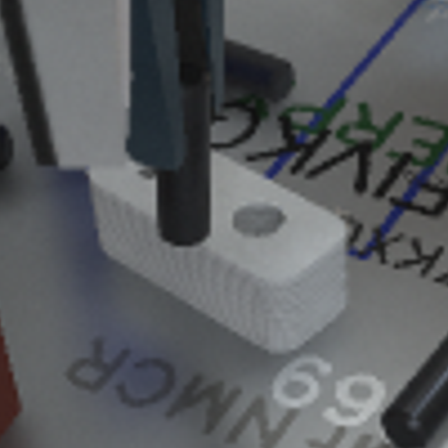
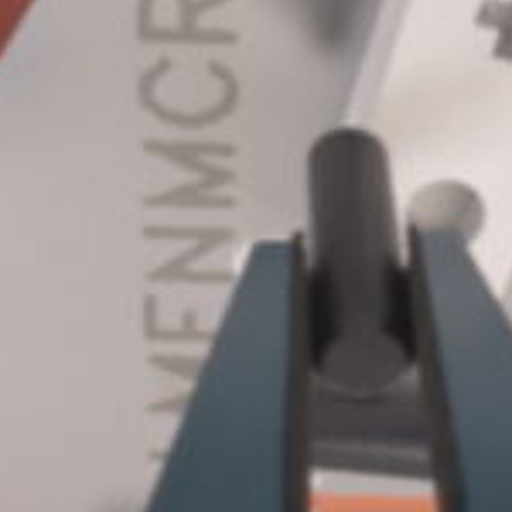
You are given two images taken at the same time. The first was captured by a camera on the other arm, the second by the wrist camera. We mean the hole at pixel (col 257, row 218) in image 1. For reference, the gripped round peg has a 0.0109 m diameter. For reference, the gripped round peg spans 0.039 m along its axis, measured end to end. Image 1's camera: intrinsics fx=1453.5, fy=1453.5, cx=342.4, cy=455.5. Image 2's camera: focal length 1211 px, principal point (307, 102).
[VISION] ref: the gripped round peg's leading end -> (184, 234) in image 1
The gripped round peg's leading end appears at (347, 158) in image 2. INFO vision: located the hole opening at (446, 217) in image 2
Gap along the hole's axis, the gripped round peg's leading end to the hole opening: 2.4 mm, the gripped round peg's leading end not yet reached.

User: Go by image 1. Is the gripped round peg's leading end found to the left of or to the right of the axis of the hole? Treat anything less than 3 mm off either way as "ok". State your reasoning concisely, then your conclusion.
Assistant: Leading end at (184, 234), hole at (257, 218)
Gap along the axis ≈ 2.4 mm
Pushed straight in, it lands at (185, 243)
Its miss has a component of 74.2 px left
Scale that way ≈ 4.73 px/mm
Offset = 74.2 / 4.73 = 15.7 mm
Final answer: Left

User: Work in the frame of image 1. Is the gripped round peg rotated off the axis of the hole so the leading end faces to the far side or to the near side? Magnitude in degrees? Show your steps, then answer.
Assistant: If it were straight, the gripped round peg would be seen about 51° from end-on
It's seen about 49° from end-on
Its back end leans 51 - 49 = 2° to the near side, so its leading end points to the far side
Final answer: 2 degrees to the far side

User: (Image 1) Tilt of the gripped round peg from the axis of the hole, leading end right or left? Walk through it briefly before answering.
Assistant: Leading end at (184, 234)
30 mm back along its center line: (182, 115)
If it were straight, that would be at (170, 113)
The difference has a component of 11.6 px right
At about 5.19 px/mm, that's 11.6 / 5.19 = 2.2 mm
Its back end leans asin(2.2 / 30) = 4° that way, so its leading end points left
Final answer: Left

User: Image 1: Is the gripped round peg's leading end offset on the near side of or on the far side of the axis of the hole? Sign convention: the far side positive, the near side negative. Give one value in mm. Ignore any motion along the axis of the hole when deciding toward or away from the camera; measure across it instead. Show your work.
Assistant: Image 1: leading end at (184, 234), hole at (257, 218)
Image 2: leading end at (347, 158), hole at (446, 217)
Let g be the gap along the axis, d the offset away from image 1's camera, and s the offset to the right in image 1
s ≈ -15.7 mm
In image 1 it looks -2.4 mm out along the axis: 0.78 g + 0.63 d + 0.02 s = -2.4
In image 2 it looks -10.8 mm across the axis (right is positive): 0.95 d + 0.31 s = -10.8
Solving: g = 2.4 mm, d = -6.2 mm
Final answer: -6.2
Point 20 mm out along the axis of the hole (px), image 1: (252, 140)
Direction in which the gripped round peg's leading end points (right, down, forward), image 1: [-0.07, 0.65, 0.76]
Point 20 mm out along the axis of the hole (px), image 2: (463, 301)
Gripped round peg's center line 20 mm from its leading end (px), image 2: (355, 250)
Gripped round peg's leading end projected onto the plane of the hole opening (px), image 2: (346, 149)
